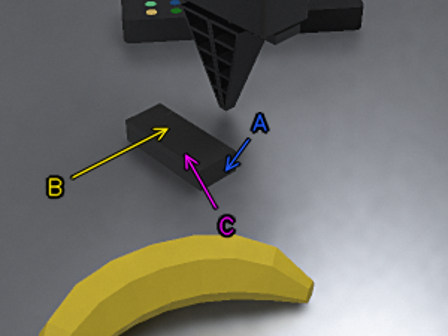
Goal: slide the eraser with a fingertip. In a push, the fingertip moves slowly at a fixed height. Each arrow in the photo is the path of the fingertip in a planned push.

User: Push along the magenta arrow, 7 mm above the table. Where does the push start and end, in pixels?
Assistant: From (215, 207) to (186, 155)

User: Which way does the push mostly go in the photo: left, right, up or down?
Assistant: up

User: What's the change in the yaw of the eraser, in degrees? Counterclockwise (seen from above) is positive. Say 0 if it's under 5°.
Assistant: 0
